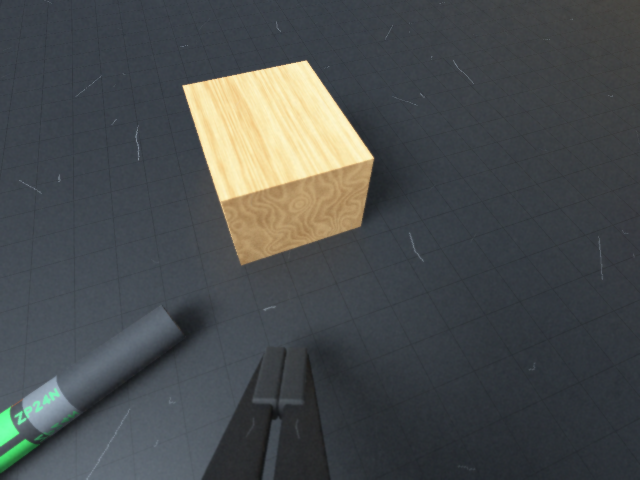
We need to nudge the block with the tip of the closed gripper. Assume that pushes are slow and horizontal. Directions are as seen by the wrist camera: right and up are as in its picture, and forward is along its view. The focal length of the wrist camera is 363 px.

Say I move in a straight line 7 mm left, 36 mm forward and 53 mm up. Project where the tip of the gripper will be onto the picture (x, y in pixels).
(277, 214)

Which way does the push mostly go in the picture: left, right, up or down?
up

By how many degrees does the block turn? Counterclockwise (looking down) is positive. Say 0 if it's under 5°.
0

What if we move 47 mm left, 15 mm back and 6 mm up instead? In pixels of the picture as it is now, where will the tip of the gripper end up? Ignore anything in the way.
(135, 351)

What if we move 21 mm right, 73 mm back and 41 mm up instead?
(374, 242)
